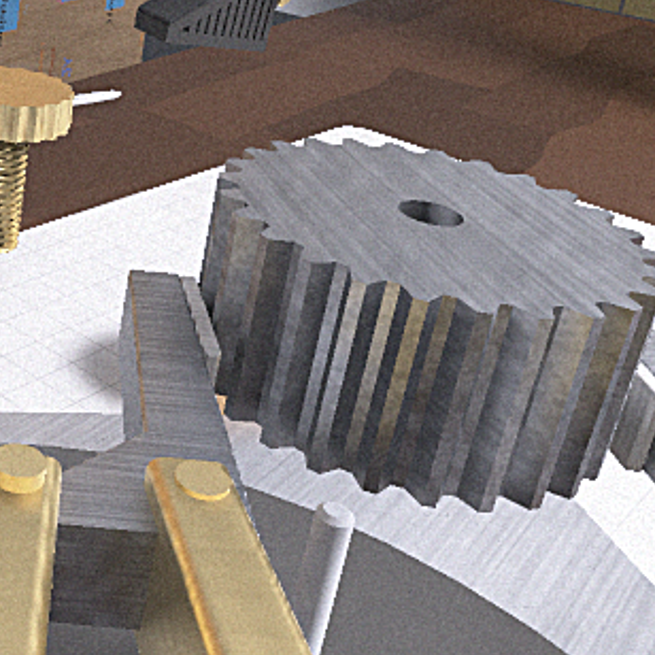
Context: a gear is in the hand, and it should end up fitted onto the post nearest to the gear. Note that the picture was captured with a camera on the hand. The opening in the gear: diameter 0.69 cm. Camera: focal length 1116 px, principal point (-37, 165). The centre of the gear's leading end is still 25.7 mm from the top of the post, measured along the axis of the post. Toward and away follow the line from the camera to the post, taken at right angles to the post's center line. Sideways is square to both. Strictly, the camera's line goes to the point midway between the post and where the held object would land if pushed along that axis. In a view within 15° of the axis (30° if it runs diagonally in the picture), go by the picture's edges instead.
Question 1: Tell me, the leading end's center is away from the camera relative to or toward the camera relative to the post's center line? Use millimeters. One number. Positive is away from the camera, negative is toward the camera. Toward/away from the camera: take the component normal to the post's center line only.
-9.3

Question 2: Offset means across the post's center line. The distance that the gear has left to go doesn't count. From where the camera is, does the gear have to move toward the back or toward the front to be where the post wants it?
back

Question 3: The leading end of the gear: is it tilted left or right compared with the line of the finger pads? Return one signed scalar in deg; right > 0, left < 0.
0
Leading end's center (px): (385, 381)
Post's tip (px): (336, 509)
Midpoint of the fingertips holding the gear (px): (376, 330)
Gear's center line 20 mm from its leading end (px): (426, 227)
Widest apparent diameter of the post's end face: 27 px
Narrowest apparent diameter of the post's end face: 15 px
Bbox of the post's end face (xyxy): [323, 501, 349, 518]
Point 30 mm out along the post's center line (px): (387, 312)
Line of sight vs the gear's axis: 62 degrees
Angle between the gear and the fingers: 90 degrees
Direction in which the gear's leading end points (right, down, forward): [-0.09, 0.92, 0.37]
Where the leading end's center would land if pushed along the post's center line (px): (339, 556)
